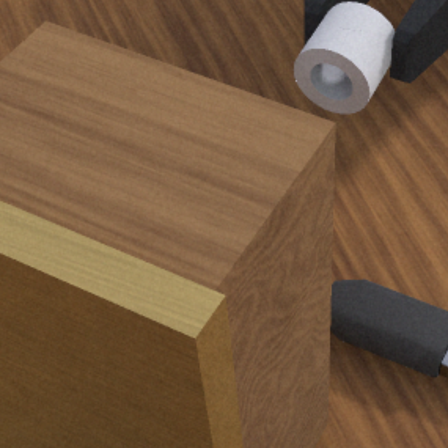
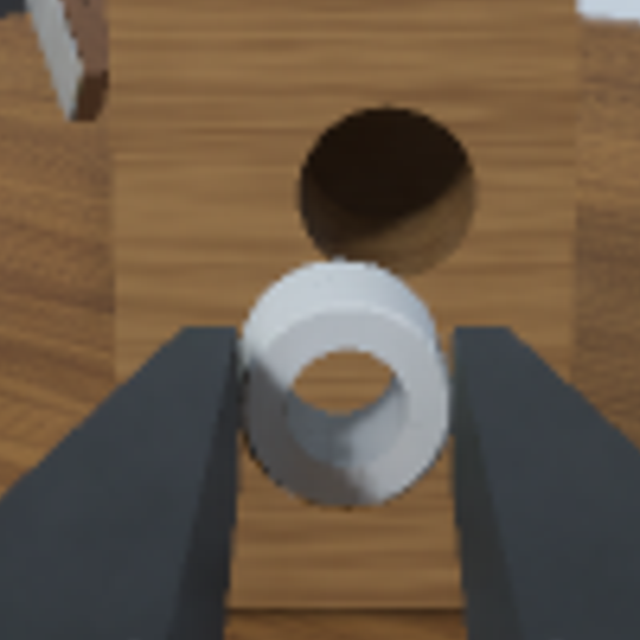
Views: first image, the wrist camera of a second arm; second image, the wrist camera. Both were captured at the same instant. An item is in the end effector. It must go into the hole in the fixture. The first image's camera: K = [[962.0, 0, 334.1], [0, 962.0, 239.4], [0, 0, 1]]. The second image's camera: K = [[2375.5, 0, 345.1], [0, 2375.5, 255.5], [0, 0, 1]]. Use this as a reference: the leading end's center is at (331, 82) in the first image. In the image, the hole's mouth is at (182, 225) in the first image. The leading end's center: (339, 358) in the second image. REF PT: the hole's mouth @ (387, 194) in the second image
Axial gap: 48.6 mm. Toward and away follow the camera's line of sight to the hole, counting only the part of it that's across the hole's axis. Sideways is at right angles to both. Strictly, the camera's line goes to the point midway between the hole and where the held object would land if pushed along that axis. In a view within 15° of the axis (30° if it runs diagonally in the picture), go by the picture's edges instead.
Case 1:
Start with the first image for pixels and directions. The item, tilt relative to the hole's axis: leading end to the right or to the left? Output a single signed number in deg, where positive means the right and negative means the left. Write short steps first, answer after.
Leading end at (331, 82)
10 mm back along its center line: (350, 51)
If it were straight, that would be at (352, 54)
The difference has a component of 2.8 px to the left
At about 4.78 px/mm, that's 2.8 / 4.78 = 0.6 mm
Its back end leans asin(0.6 / 10) = 3° that way, so its leading end points to the right
Final answer: 3

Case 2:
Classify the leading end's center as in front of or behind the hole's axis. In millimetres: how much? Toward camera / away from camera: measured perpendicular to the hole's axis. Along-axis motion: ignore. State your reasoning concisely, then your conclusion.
The first image: leading end at (331, 82), hole at (182, 225)
The second image: leading end at (339, 358), hole at (387, 194)
Let g be the gap along the axis, d the offset away from the first image's camera, and s the offset to the right in the first image
s ≈ 5.6 mm
In the first image it looks 41.5 mm out along the axis: 0.86 g - 0.52 d + 0.01 s = 41.5
In the second image it looks 13.6 mm out along the axis: 0.23 g + 0.89 d + 0.38 s = 13.6
Solving: g = 48.4 mm, d = 0.4 mm
Final answer: 0.4 mm behind

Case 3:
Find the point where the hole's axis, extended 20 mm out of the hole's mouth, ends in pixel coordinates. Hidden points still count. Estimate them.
(240, 152)

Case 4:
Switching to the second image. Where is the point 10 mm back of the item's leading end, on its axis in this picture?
(343, 388)

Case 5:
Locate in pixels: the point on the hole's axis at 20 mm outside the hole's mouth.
(390, 242)

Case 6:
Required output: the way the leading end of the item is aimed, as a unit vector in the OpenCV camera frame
[-0.04, -0.20, 0.98]

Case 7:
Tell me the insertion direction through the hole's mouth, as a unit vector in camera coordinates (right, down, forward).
[0.00, -0.26, 0.97]

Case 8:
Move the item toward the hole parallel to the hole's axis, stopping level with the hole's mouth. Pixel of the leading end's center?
(340, 220)

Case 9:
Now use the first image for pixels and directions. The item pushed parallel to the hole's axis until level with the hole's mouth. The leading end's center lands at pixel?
(208, 245)

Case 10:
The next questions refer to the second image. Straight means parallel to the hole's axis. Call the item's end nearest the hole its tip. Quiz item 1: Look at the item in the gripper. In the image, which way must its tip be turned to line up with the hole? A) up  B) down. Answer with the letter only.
A

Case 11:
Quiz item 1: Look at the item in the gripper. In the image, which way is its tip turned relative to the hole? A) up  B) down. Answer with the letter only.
B

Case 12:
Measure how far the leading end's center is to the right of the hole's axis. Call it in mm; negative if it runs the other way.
-4.9

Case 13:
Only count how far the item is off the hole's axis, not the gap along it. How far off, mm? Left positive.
4.9 mm
